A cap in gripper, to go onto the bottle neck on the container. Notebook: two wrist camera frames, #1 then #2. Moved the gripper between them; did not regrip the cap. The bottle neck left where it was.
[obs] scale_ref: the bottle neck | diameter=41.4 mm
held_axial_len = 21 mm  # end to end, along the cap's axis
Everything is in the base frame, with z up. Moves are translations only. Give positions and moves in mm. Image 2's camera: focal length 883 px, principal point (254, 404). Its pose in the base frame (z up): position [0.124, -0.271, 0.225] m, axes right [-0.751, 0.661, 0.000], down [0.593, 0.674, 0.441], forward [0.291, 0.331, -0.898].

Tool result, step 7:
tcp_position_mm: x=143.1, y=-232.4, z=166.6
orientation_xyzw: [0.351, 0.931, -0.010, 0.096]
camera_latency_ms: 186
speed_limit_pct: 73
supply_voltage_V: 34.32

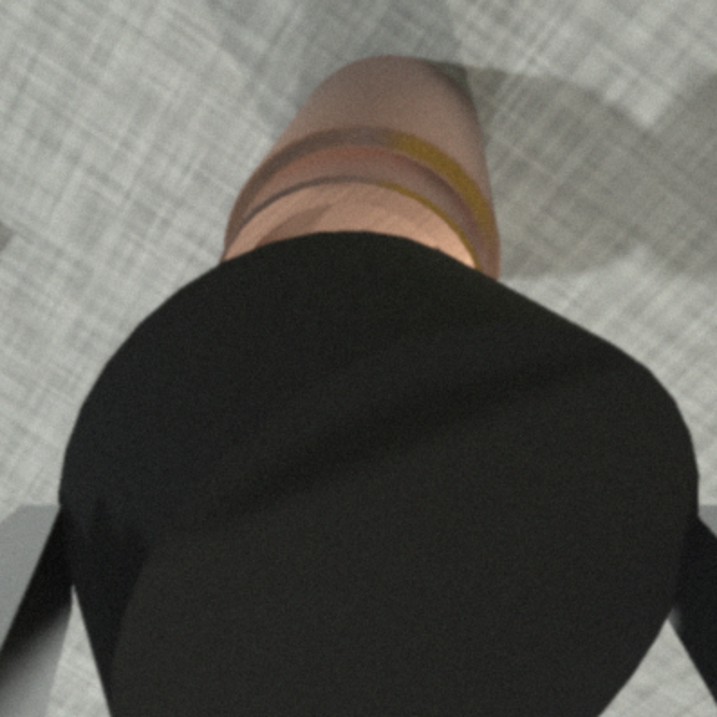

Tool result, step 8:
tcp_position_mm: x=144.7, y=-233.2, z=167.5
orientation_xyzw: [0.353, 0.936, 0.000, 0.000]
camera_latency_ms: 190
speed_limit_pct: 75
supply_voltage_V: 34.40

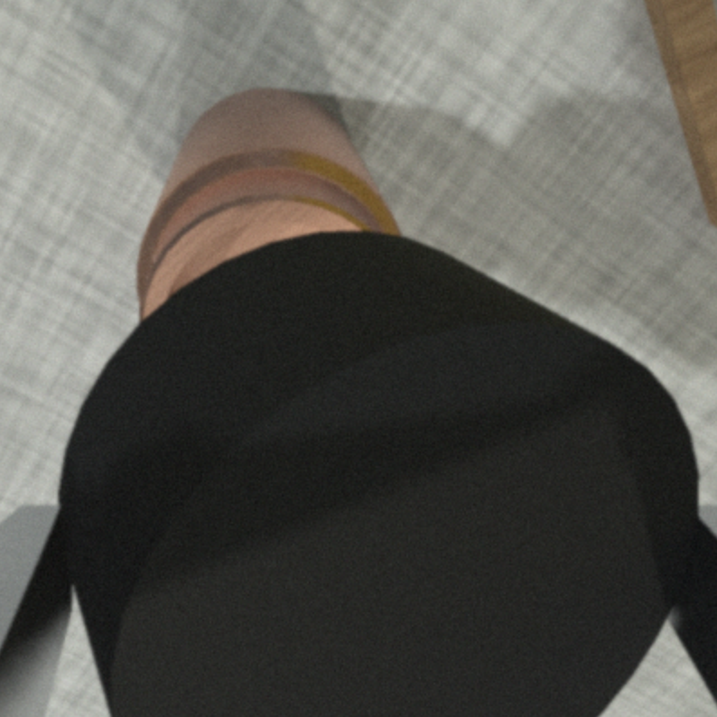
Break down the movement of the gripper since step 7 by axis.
x=1.6, y=-0.8, z=0.9
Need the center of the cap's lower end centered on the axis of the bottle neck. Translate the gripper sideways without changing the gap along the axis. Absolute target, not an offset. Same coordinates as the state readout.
x=151.8, y=-228.4, z=167.5
